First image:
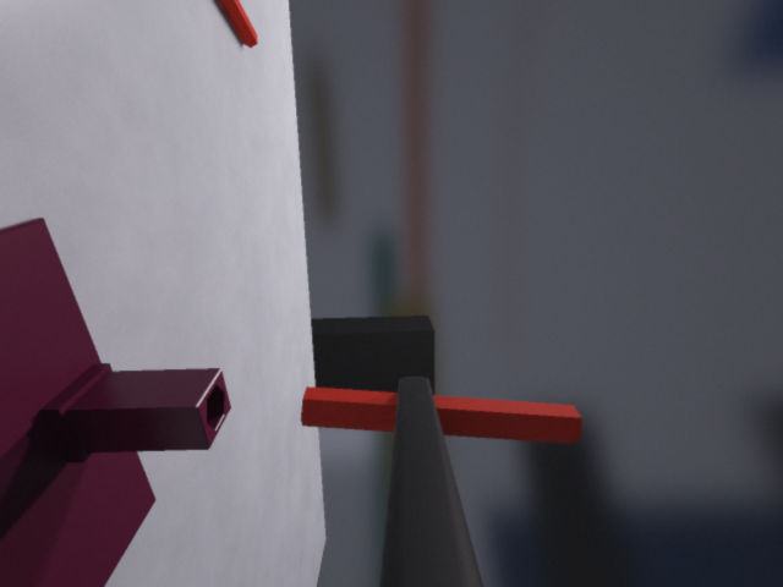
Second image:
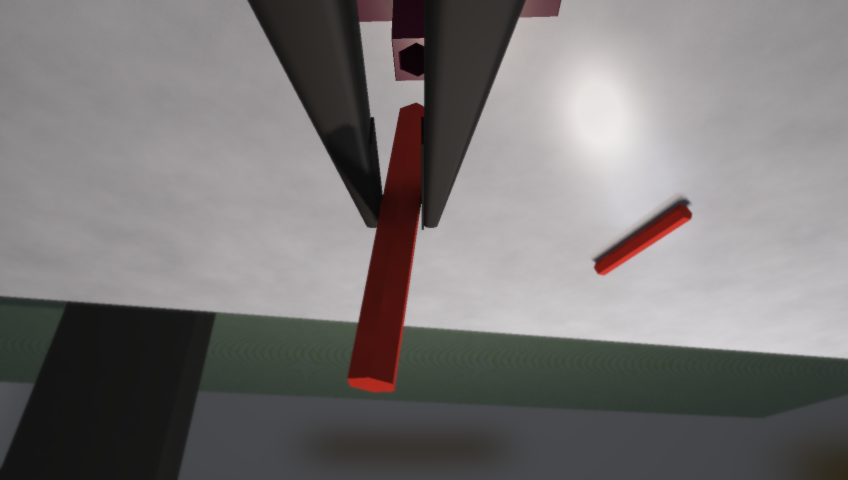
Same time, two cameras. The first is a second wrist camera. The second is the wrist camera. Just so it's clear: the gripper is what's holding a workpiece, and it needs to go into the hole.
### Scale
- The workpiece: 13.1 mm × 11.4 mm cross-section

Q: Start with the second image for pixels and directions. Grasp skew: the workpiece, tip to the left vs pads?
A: no
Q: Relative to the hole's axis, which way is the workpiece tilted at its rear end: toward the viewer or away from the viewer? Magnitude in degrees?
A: 0°
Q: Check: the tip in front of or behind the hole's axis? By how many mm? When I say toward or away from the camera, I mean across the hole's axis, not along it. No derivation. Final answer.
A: in front, 0.8 mm
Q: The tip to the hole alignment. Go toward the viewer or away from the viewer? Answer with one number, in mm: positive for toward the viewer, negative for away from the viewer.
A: -0.8
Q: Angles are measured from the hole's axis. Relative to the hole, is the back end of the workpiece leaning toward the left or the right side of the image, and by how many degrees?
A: Toward the left side, 7 degrees
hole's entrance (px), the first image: (216, 407)
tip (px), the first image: (304, 406)
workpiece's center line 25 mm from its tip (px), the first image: (377, 411)
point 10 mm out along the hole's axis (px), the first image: (245, 406)
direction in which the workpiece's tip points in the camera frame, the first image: [-1.00, -0.08, -0.04]
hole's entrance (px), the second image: (417, 60)
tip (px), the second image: (416, 116)
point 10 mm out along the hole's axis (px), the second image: (416, 78)
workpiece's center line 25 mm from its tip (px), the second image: (407, 172)
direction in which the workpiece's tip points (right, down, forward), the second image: [0.11, -0.85, 0.52]
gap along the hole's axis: 30.3 mm
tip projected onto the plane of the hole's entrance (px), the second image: (417, 58)
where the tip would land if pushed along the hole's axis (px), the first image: (215, 408)
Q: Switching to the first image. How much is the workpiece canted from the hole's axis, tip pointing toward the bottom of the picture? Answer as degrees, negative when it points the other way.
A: -5
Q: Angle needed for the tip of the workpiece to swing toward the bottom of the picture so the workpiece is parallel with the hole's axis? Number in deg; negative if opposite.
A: 5
